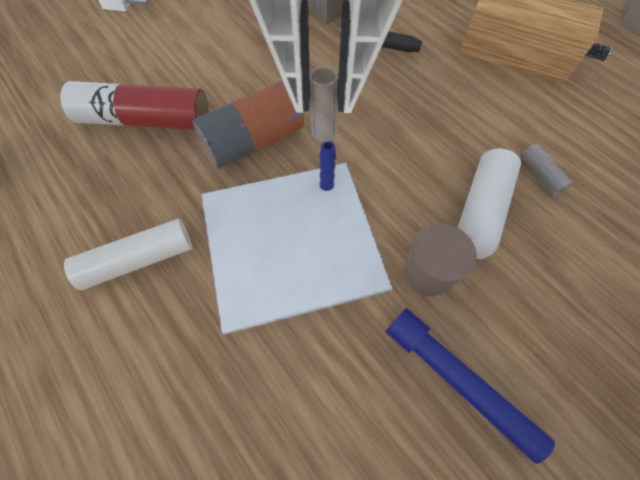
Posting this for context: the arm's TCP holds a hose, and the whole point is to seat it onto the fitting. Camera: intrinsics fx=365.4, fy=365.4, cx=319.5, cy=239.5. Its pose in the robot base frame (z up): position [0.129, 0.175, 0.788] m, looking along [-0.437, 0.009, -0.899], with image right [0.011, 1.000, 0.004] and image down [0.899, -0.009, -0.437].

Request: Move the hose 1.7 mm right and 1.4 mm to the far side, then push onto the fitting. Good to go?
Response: Not yet. Tilt the hose's upper end 2 degrees to the near side, pivoting on its leading end. Then make that move, and push it straight on.
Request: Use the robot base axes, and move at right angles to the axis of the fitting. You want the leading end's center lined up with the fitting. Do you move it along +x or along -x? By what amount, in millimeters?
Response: -x, 1.3 mm
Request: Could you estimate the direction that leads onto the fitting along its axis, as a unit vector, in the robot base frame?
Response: [0.00, 0.00, -1.00]
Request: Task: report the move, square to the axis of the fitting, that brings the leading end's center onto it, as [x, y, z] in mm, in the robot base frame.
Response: [-1.3, 1.8, 0.0]
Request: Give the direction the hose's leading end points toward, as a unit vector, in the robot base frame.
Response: [0.04, 0.02, -1.00]
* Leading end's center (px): [324, 132]
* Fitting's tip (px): [328, 145]
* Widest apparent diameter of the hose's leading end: 25 px
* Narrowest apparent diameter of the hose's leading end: 19 px
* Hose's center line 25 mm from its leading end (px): [323, 79]
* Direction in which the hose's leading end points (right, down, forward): [0.02, 0.47, 0.88]
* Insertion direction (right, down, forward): [0.00, 0.44, 0.90]
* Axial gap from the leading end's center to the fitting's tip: 9.4 mm
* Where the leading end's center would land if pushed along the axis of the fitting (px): [324, 148]
